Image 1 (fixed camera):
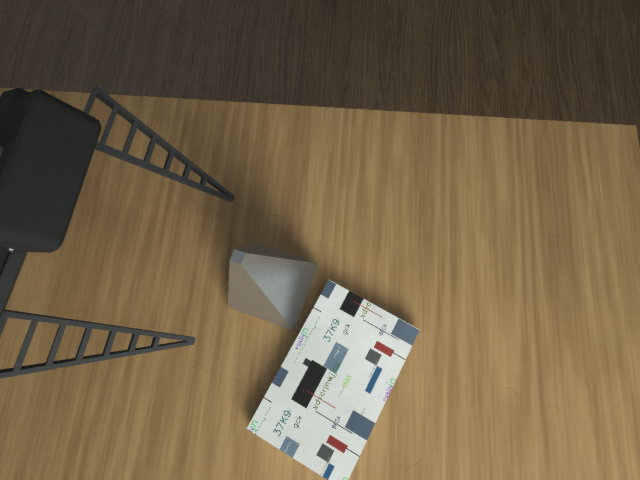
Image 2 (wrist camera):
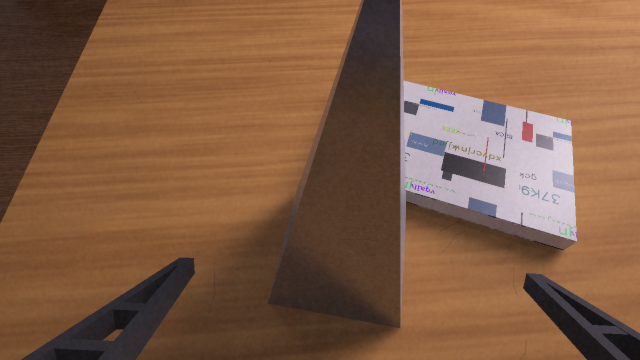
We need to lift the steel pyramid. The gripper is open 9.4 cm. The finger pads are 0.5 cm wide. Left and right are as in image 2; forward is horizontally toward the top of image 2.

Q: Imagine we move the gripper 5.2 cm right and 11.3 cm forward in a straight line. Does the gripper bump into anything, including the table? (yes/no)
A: yes
